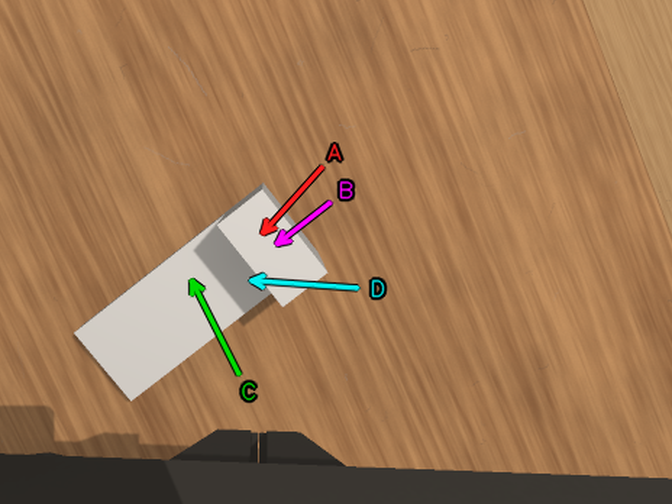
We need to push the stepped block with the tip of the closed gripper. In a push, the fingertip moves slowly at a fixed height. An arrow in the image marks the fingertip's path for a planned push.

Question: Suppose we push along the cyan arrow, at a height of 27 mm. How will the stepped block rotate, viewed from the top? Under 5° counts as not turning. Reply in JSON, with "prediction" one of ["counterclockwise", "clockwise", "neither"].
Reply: {"prediction": "counterclockwise"}
